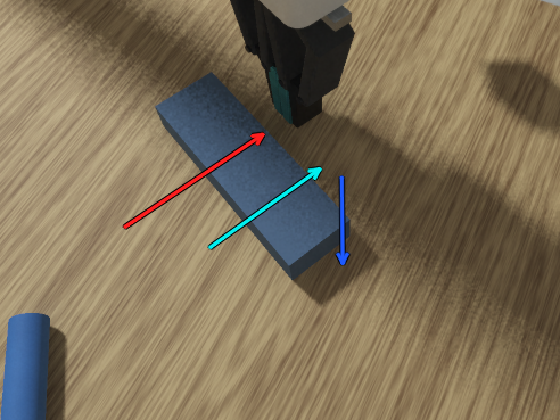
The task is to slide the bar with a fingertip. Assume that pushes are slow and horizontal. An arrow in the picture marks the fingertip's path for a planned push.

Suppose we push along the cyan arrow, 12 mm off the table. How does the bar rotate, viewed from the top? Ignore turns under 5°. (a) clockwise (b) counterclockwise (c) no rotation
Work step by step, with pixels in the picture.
The push goes from (210, 247) to (319, 169).
In the picture, it goes mostly right.
The center of mass is at (249, 169).
The push's line passes below the center of mass.
Pushing right, below the center of mass, turns it counterclockwise.
Answer: b
